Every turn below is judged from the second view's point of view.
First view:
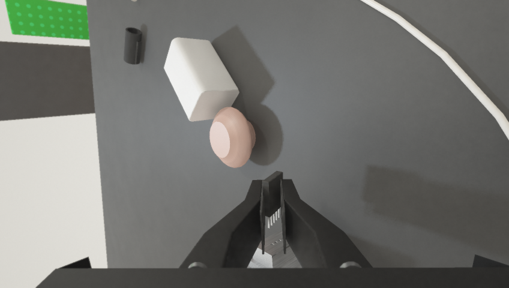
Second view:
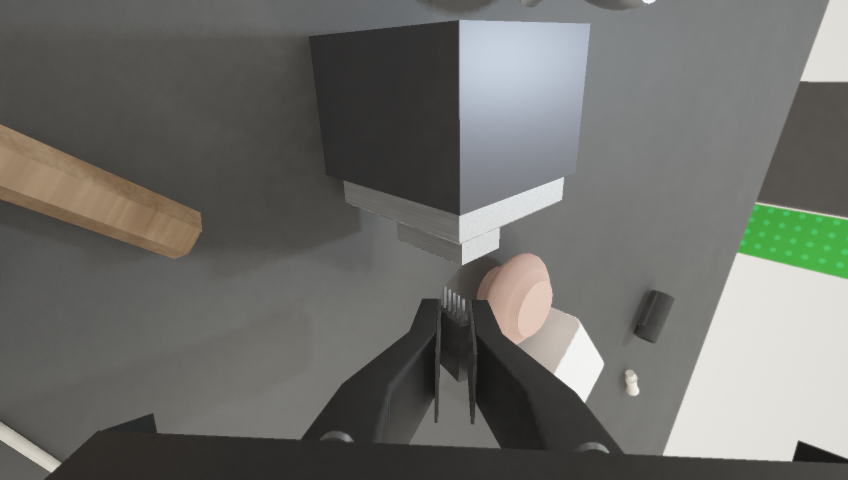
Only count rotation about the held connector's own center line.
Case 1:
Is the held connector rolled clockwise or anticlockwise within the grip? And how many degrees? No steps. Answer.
anticlockwise, 30°
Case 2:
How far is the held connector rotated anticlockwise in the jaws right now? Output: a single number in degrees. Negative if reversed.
30
